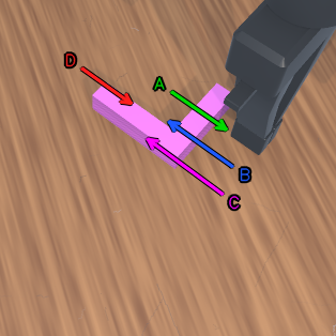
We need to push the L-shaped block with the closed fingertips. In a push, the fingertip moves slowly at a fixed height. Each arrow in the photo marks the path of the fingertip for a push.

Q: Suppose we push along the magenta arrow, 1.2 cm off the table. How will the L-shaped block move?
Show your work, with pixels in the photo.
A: The push goes from [222, 193] to [148, 139].
In the photo, it goes mostly left.
The center of mass is at [164, 122].
The push's line passes below the center of mass.
Pushing left, below the center of mass, turns it clockwise.
Answer: It slides, and turns clockwise by about 30° (seen from above).
